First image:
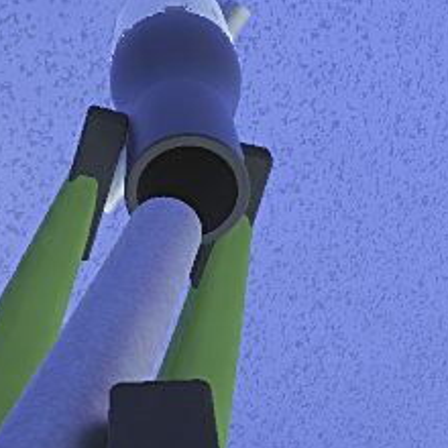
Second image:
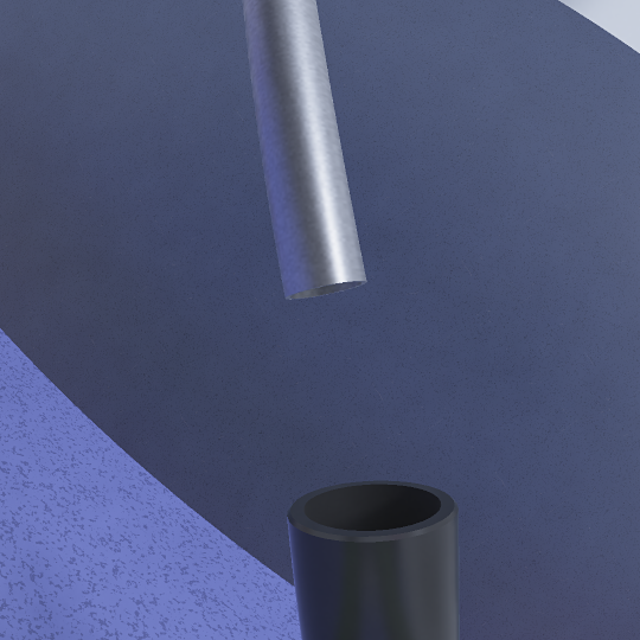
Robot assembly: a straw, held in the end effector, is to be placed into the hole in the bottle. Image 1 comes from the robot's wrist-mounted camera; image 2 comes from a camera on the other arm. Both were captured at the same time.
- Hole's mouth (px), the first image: [187, 192]
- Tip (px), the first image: [164, 231]
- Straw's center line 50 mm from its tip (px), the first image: [67, 431]
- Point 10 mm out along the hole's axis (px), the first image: [190, 219]
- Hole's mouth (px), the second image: [372, 505]
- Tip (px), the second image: [326, 290]
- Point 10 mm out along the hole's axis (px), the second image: [368, 416]
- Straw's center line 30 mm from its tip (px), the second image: [286, 53]
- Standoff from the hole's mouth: 23.5 mm
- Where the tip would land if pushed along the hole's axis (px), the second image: [335, 495]
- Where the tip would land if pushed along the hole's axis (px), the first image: [162, 166]
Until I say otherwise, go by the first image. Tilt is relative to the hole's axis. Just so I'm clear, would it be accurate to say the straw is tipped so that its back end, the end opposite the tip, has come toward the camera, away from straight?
Yes
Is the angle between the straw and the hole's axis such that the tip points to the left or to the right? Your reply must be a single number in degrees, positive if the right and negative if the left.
9.0
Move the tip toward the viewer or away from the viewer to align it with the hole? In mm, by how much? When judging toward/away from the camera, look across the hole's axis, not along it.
Away, 4.5 mm
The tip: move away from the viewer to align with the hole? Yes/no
Yes
